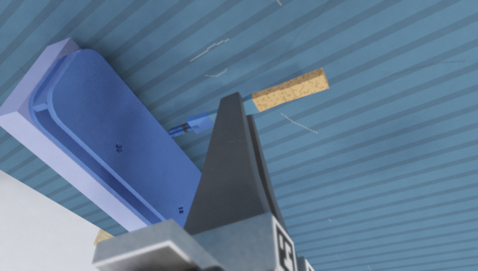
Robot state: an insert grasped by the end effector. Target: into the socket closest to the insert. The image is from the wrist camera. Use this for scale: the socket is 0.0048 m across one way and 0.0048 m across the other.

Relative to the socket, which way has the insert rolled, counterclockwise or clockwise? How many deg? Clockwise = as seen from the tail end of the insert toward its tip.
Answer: Unclear from this view: somewhere between 24 deg clockwise and 15 deg counterclockwise. I'd look again from closer, or from another side.

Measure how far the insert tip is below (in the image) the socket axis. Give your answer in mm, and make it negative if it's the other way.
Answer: -1.9

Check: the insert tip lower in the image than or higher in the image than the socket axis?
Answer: higher

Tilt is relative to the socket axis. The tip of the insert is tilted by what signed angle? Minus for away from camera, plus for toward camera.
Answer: +8°

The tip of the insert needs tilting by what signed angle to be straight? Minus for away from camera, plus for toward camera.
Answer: -8°

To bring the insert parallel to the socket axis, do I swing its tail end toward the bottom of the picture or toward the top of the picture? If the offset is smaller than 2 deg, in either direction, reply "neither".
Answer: down

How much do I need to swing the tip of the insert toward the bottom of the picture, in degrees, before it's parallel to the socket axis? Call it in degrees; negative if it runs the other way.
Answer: -7

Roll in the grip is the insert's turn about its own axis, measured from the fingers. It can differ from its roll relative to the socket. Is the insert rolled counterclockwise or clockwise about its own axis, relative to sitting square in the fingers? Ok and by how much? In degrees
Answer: Unclear from this view: somewhere between 24 deg clockwise and 14 deg counterclockwise. A closer look or another angle would help.
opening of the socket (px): [119, 147]
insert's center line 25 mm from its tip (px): [217, 116]
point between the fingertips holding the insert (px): [236, 104]
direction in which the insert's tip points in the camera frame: [-0.89, 0.30, 0.33]
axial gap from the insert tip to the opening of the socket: 29.2 mm
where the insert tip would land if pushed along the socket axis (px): [122, 143]
